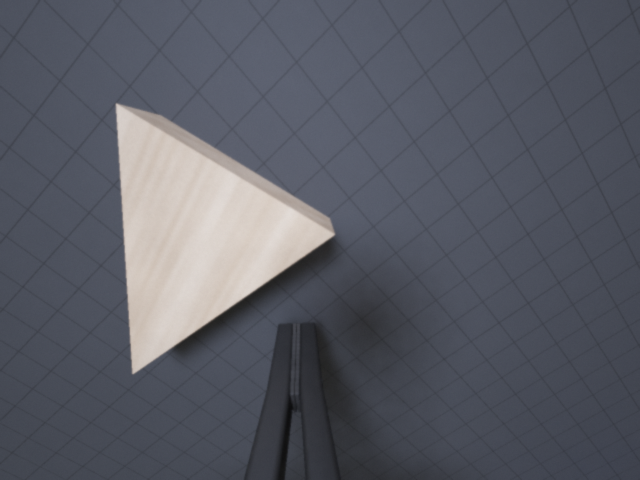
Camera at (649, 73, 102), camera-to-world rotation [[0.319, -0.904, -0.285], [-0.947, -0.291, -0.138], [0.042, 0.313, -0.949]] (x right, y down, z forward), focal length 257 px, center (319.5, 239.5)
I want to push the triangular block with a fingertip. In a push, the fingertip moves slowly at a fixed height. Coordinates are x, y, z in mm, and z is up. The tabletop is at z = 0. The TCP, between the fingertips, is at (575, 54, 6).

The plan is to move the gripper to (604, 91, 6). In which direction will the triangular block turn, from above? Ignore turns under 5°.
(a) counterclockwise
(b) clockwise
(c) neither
c

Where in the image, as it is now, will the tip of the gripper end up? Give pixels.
(229, 251)

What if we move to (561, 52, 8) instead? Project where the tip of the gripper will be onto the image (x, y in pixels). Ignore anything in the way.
(294, 362)

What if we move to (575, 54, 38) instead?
(295, 397)
